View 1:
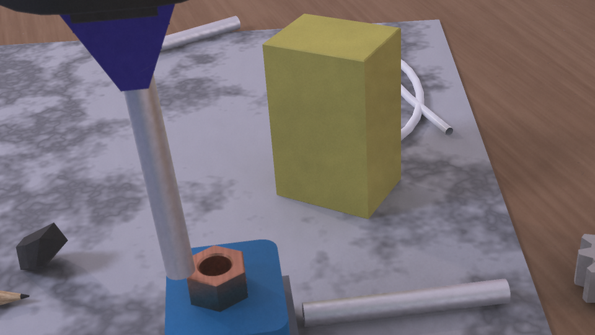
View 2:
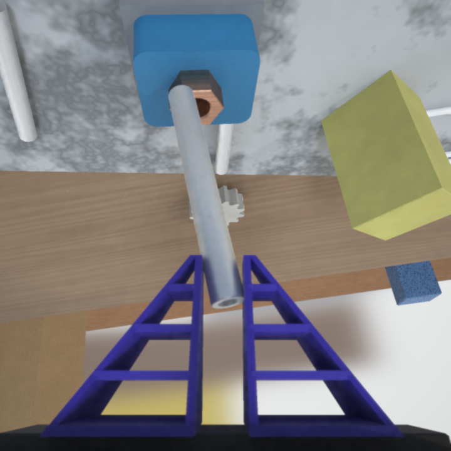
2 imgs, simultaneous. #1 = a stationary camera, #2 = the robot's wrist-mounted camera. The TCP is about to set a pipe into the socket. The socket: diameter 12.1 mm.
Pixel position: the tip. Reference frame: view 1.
(180, 271)
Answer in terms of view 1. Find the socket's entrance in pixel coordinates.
(215, 264)
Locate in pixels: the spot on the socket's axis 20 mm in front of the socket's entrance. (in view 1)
(208, 219)
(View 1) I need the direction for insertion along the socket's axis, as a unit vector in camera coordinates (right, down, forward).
[0.07, 0.85, 0.53]
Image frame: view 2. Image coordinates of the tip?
(181, 95)
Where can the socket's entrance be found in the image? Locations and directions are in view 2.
(197, 109)
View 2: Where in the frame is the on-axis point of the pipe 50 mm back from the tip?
(204, 196)
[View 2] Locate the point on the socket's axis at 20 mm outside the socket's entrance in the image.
(200, 145)
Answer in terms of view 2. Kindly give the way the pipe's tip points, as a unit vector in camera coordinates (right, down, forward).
[-0.22, -0.86, 0.46]
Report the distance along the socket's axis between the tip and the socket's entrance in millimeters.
3.8 mm
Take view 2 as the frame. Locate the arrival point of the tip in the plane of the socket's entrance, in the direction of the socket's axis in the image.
(180, 88)
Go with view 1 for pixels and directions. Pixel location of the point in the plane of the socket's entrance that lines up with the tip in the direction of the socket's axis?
(182, 279)
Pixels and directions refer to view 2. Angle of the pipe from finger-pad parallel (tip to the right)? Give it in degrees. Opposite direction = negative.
-12
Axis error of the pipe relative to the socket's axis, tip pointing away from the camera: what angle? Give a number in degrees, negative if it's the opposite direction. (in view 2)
3
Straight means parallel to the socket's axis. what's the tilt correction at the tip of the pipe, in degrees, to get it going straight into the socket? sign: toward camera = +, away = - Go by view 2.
+3°
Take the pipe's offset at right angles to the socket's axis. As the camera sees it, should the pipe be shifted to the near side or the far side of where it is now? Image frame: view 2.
the far side
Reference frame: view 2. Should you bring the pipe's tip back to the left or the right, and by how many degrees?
The right, 6°
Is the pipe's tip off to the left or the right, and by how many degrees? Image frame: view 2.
The left, 6°
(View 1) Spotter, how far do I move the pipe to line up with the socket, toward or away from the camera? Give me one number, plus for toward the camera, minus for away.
-5.5 mm
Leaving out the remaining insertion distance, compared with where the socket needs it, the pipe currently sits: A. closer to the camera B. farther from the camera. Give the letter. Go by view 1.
A
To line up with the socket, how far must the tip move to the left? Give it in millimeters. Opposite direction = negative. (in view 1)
-12.5
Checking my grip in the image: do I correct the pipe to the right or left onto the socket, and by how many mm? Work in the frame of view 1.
Right, 12.5 mm
